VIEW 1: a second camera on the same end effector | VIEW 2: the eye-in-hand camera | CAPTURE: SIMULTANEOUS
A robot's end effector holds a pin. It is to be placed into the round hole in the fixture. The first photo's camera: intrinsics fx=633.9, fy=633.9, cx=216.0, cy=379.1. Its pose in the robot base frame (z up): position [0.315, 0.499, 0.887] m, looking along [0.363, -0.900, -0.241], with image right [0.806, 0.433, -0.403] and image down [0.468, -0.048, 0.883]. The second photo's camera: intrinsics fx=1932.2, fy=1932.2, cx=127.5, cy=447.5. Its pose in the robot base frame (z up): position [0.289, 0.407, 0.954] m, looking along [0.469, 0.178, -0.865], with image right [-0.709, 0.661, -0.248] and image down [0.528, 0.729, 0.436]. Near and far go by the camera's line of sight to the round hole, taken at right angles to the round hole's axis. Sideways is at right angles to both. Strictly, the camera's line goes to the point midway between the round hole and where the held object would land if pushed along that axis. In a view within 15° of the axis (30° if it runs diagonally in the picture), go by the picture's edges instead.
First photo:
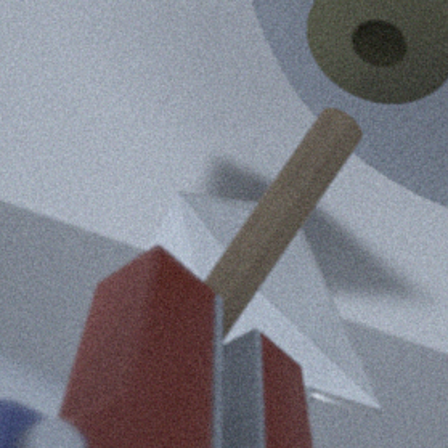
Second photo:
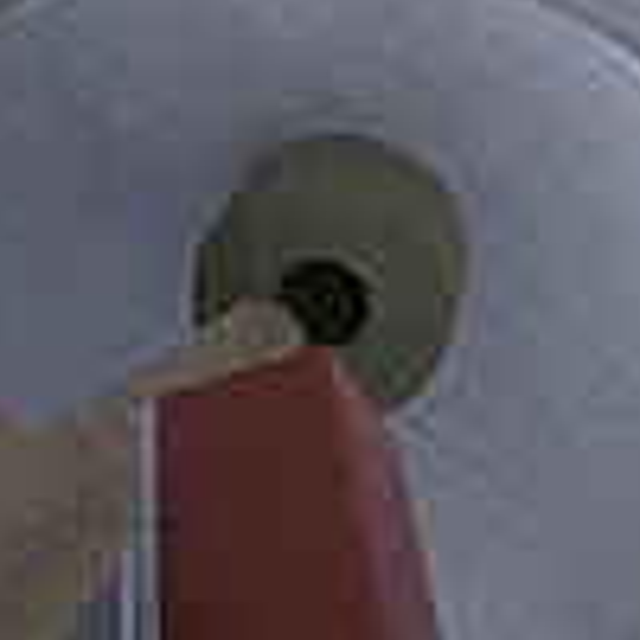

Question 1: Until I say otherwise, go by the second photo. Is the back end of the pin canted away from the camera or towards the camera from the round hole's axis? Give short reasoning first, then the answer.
Tip at (259, 345)
30 mm back along its center line: (131, 439)
If it were straight, that would be at (161, 549)
The difference has a component of 80.9 px towards the camera
At about 15.06 px/mm, that's 80.9 / 15.06 = 5.4 mm
Its back end leans asin(5.4 / 30) = 10° that way, so its tip points away from the camera
Answer: Towards
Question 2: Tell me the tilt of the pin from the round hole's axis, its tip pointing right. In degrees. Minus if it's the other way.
8
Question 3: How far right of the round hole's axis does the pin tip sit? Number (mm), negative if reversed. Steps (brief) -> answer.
Tip at (259, 345), round hole at (320, 306)
Gap along the axis ≈ 11.2 mm
Pushed straight in, it lands at (287, 288)
Its miss has a component of 37.4 px left
Scale that way ≈ 13.2 px/mm
Offset = 37.4 / 13.2 = 2.8 mm
Answer: -2.8
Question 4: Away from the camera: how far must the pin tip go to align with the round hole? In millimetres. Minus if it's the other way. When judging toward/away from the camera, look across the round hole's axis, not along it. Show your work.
The second photo: tip at (259, 345), round hole at (320, 306)
The first photo: tip at (341, 125), round hole at (378, 45)
Let g be the gap along the axis, d the offset away from the second photo's camera, and s the offset to the right in the second photo
s ≈ -2.8 mm
In the second photo it looks 4.2 mm out along the axis: 0.4 g + 0.91 d + 0.02 s = 4.2
In the first photo it looks 10.0 mm out along the axis: 0.72 g - 0.04 d - 0.7 s = 10.0
Solving: g = 11.2 mm, d = -0.2 mm
Answer: 0.2
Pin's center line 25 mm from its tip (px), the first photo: (235, 279)
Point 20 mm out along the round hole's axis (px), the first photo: (323, 168)
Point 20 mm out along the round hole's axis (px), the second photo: (271, 418)
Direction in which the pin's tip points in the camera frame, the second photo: [0.30, -0.23, 0.93]
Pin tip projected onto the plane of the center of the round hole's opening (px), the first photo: (370, 61)
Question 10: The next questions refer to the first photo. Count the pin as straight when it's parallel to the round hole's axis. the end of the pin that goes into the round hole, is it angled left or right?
right
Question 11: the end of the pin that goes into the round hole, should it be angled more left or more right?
left
